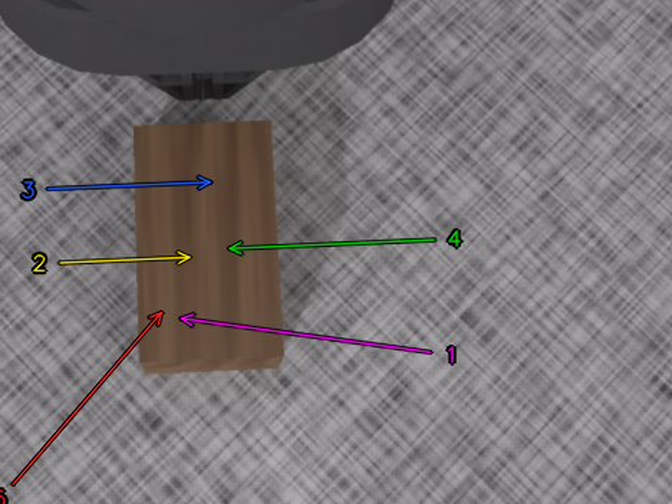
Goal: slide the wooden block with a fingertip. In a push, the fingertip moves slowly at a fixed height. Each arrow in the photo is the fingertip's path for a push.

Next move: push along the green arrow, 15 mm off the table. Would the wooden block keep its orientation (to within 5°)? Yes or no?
Yes
